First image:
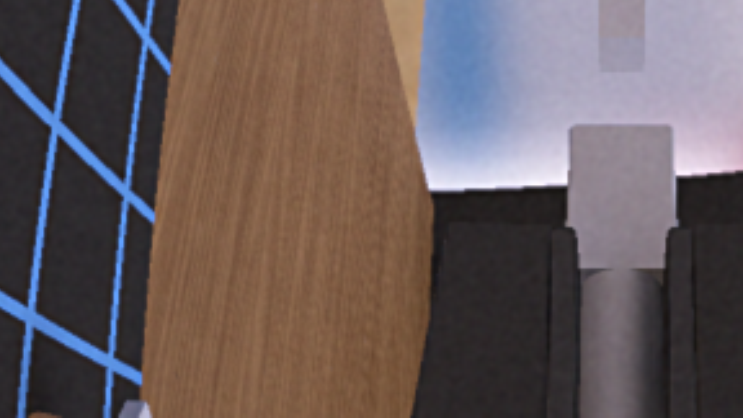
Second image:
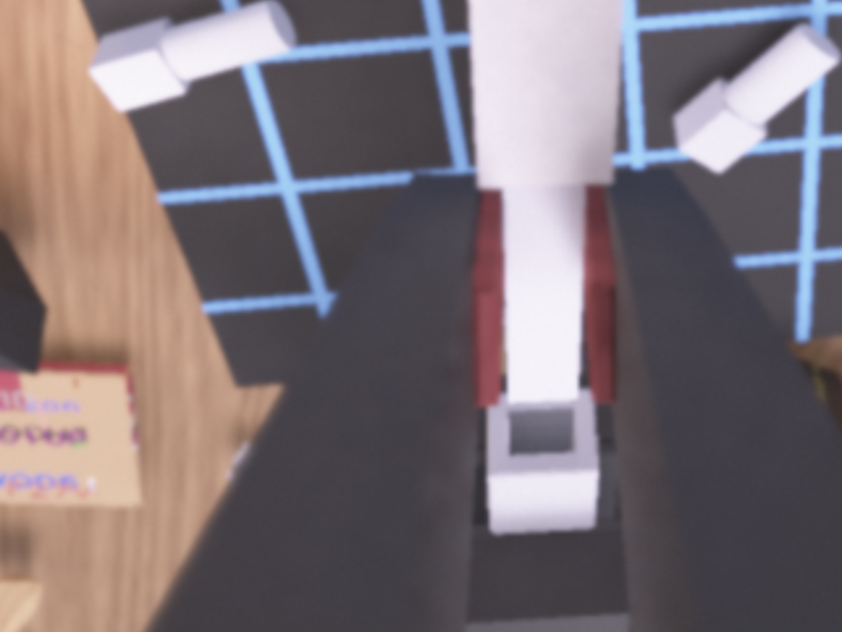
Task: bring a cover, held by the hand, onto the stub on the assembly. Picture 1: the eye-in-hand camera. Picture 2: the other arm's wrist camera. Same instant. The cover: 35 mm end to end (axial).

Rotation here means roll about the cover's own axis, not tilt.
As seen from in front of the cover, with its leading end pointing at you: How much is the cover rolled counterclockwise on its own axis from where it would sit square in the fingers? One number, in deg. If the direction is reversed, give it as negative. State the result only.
0
